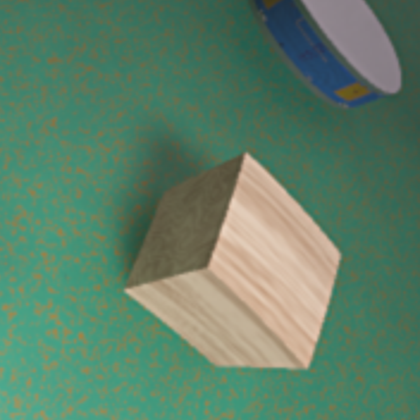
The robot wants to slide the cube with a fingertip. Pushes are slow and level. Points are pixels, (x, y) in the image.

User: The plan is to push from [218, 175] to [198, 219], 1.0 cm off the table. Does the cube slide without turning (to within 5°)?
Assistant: No.

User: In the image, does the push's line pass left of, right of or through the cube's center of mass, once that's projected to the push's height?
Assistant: Left of it

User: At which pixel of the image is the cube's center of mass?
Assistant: [234, 268]
